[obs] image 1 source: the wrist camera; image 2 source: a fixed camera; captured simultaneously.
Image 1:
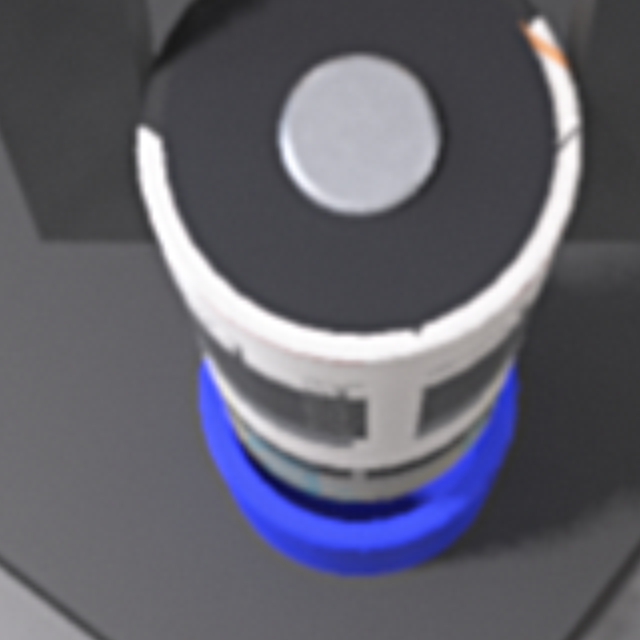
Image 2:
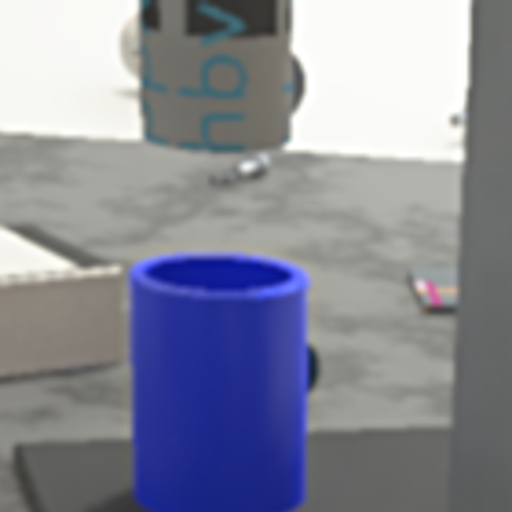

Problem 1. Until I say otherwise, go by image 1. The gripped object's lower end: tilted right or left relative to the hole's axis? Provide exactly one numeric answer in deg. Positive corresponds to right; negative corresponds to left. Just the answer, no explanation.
0
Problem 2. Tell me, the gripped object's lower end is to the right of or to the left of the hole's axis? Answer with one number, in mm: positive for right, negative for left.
0
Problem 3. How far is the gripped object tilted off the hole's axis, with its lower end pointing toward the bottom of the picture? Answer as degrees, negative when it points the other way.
0
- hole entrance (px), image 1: x=359, y=390
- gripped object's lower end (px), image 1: x=359, y=358
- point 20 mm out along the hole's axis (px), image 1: x=358, y=353
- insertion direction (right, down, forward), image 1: [0.00, 0.04, 1.00]
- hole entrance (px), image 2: x=218, y=273
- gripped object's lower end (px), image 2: x=216, y=139
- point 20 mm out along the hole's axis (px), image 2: x=218, y=128
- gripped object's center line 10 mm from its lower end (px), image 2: x=216, y=64
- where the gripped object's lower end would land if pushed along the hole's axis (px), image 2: x=217, y=273
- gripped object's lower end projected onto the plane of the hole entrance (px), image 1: x=360, y=392
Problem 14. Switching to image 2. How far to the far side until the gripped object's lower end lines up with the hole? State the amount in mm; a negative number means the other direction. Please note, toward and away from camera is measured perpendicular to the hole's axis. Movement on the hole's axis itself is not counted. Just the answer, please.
0
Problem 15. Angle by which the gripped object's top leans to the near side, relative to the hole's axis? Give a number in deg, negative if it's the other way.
0
